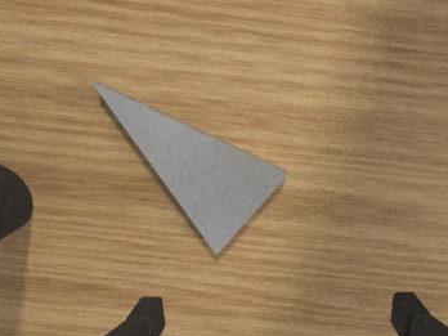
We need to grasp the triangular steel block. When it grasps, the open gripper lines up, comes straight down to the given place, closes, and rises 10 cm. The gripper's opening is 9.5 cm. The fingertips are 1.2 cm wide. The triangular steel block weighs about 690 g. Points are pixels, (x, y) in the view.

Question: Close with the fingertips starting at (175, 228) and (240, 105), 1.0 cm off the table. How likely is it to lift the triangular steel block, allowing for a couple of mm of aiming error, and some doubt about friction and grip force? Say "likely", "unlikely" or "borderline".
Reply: likely
